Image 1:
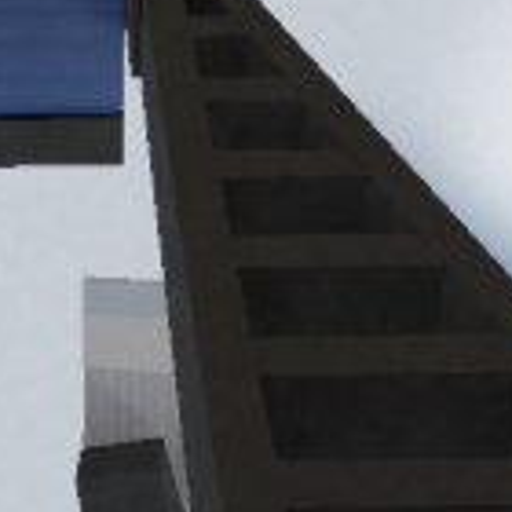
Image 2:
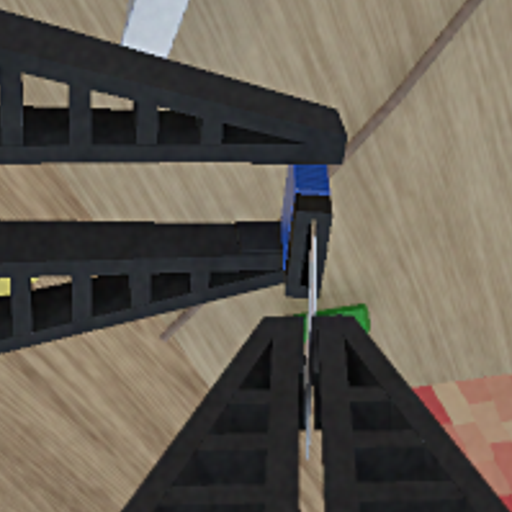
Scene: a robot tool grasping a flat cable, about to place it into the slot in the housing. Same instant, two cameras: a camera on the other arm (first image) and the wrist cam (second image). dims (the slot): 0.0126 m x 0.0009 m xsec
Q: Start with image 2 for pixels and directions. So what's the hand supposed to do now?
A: Swing the flat cable's rear end 4 degrees to the right, pivoting on its tip. Turn it 8 degrees clockwise, as seen from its rear end. Move the flat cable 1.0 mm to the left and 10.9 mm away from the viewer. Then push it straight in.
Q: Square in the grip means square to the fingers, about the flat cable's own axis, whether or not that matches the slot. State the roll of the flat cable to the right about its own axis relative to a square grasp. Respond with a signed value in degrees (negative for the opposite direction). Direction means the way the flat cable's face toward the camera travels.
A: 0
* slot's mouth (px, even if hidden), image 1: x=32, y=153
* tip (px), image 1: x=143, y=280
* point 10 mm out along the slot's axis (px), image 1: x=33, y=243
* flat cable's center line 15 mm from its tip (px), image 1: x=142, y=413
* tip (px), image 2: x=314, y=253
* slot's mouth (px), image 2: x=308, y=256
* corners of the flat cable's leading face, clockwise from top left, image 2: x=312, y=220, x=315, y=220, x=316, y=285, x=313, y=285
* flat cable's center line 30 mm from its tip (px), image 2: x=308, y=394
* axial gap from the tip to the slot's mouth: 13.8 mm
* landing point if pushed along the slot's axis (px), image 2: x=310, y=200
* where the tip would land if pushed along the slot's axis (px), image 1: x=145, y=156
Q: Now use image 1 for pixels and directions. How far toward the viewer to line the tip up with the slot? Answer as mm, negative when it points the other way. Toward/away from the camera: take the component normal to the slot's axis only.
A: -0.7
